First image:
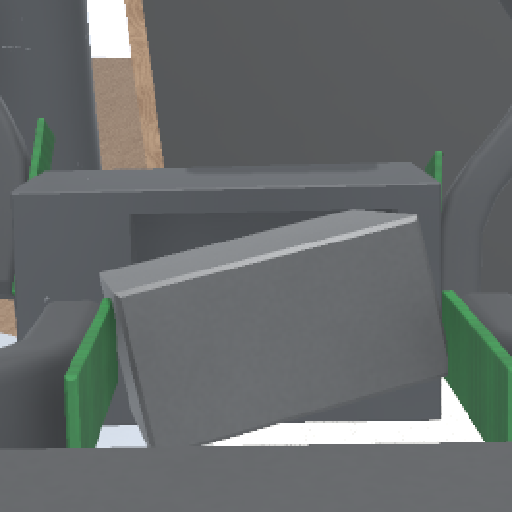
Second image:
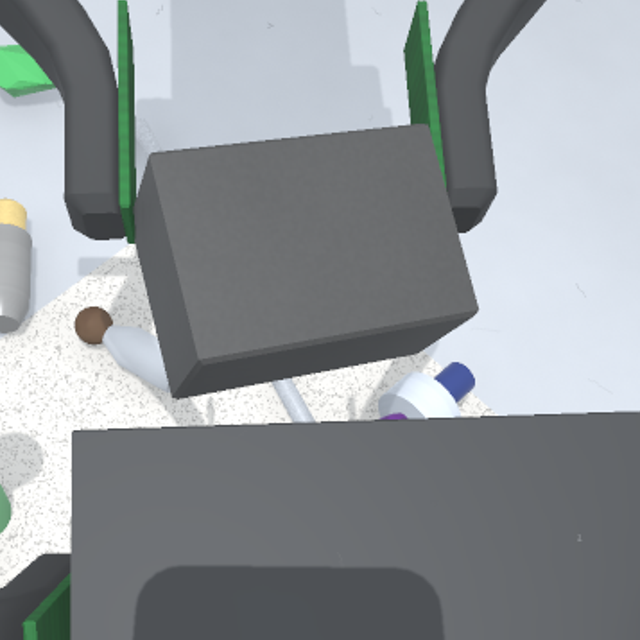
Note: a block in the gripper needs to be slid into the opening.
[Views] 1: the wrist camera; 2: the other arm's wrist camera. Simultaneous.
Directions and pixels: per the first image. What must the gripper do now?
Swing the block's back end 11 degrees left and 8 degrees down in the image, pivoting on its leading end. Roll it 11 degrees clockwise, as seen from its back end. Shift the block 3.6 mm right. Then slide it straight in.

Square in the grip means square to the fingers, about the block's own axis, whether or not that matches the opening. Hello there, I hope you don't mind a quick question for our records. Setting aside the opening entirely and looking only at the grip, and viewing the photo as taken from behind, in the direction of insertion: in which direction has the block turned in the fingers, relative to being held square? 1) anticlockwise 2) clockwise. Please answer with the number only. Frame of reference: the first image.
1

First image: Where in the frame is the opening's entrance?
(265, 285)

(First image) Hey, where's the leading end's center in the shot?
(243, 307)

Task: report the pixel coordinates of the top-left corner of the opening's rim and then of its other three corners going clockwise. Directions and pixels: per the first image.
(130, 214), (398, 208), (399, 356), (135, 360)

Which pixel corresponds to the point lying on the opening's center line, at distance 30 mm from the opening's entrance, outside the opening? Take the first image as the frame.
(272, 340)

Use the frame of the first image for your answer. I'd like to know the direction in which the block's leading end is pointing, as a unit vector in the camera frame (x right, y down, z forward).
[-0.16, 0.03, 0.99]

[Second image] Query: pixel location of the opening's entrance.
(301, 454)

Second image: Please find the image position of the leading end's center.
(322, 358)

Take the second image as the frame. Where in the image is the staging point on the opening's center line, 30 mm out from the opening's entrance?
(289, 245)

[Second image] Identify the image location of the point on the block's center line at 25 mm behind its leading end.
(277, 185)

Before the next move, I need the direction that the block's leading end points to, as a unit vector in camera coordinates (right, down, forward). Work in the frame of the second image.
[0.24, 0.96, -0.11]

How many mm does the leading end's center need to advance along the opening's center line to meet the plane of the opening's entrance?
13.2 mm

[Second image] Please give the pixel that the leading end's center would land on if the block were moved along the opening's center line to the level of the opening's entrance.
(328, 453)

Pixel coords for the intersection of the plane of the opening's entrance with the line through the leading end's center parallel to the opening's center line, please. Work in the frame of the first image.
(242, 285)
